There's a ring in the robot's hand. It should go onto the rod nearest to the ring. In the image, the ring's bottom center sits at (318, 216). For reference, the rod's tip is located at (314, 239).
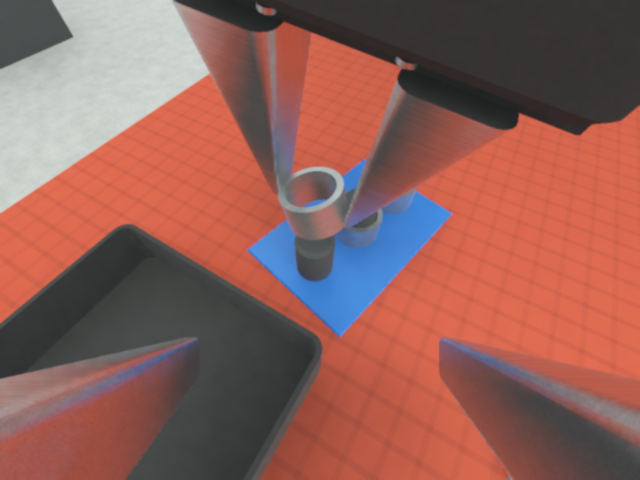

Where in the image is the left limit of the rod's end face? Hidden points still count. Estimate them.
(298, 239)
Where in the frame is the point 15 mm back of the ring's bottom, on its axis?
(312, 193)
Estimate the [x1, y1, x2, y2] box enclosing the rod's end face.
[298, 225, 331, 253]
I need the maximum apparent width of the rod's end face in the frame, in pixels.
34 px
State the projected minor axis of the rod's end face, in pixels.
28 px
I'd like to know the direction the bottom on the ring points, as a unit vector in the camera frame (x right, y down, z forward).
[0.20, 0.63, 0.75]
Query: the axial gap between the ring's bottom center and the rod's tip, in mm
18.8 mm
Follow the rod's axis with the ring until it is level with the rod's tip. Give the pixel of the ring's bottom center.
(318, 238)
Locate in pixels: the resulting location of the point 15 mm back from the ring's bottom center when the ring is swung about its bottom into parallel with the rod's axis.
(319, 195)
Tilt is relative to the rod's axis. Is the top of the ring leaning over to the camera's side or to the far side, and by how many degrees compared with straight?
To the far side, 6.0 degrees.
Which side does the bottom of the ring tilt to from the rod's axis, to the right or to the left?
Right
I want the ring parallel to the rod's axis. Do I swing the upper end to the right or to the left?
Right
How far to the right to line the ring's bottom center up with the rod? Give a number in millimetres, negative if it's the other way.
-1.8
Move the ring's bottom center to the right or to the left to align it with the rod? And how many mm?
Left, 1.8 mm
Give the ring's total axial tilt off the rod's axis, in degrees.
13.9 deg
